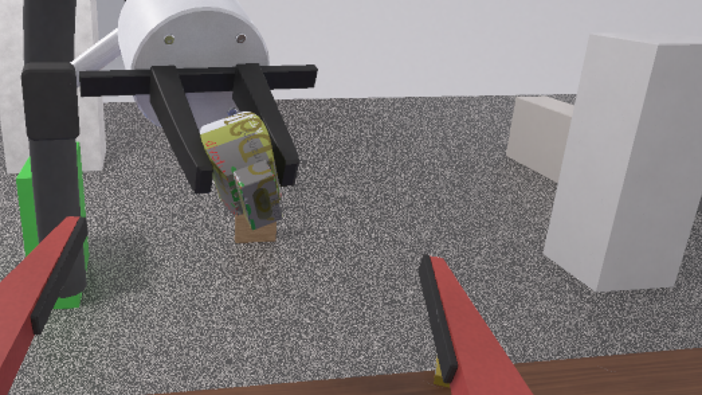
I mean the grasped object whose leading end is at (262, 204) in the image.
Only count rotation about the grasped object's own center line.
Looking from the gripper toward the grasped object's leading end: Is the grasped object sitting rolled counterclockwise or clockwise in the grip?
clockwise
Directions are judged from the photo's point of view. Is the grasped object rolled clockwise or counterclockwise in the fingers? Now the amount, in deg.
counterclockwise, 18°
